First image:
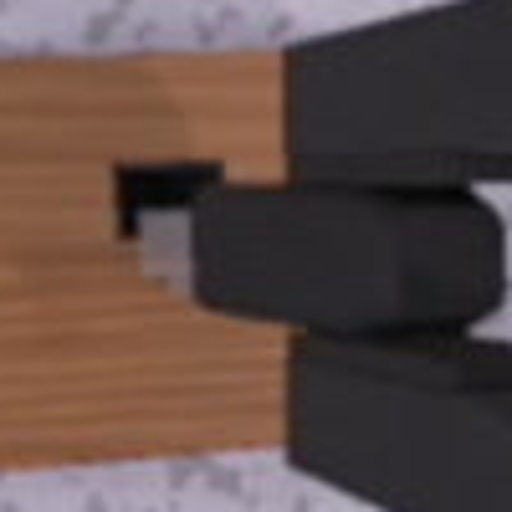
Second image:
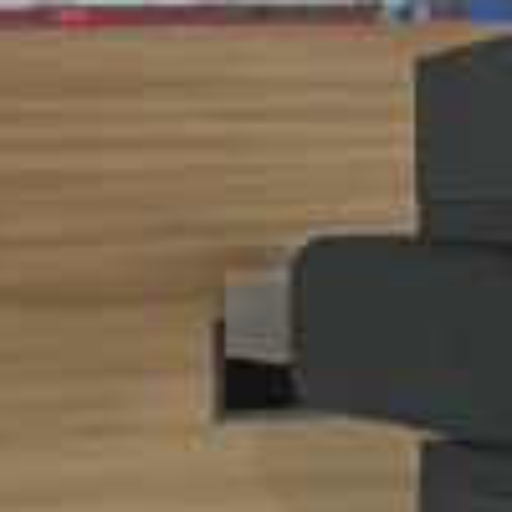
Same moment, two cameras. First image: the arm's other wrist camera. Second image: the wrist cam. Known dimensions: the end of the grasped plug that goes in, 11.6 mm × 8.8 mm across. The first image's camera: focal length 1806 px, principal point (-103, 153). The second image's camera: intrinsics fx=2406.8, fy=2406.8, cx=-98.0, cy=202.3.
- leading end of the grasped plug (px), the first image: (189, 242)
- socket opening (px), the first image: (171, 199)
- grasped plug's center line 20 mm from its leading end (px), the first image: (280, 249)
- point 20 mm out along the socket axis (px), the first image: (257, 182)
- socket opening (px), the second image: (290, 366)
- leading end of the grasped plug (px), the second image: (289, 311)
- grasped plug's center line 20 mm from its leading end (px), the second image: (409, 325)
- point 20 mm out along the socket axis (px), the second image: (408, 411)
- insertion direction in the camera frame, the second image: [-0.28, -0.10, 0.95]
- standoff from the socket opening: 1.8 mm
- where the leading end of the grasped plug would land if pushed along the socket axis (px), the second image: (279, 308)
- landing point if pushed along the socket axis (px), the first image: (182, 243)
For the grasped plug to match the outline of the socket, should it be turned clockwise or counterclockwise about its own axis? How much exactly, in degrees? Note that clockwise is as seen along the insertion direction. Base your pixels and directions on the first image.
2° counterclockwise
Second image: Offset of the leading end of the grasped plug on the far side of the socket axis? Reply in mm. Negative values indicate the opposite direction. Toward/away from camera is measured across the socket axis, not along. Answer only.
-2.6
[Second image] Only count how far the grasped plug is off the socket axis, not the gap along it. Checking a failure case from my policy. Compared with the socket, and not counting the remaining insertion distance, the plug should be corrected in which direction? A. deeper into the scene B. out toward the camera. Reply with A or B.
A
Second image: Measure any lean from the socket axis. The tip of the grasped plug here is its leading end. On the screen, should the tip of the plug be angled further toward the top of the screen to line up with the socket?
Yes
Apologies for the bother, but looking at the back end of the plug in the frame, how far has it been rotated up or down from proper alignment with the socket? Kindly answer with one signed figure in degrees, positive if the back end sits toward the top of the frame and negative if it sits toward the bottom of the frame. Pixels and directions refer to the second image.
+5°
